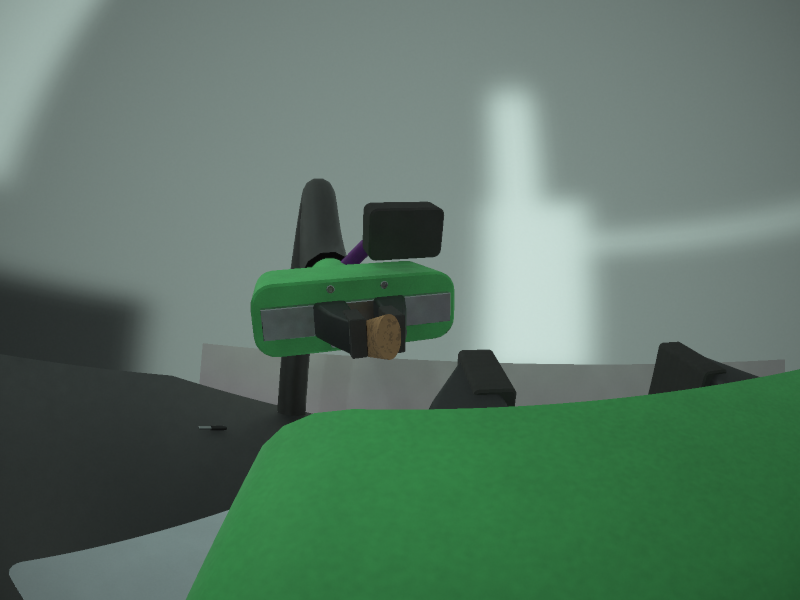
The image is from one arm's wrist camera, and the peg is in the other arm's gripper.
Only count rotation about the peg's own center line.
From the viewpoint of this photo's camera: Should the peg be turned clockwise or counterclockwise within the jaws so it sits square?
Counterclockwise
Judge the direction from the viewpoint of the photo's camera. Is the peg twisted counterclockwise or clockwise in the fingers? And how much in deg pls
6.9 degrees clockwise
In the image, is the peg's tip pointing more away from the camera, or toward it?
Toward
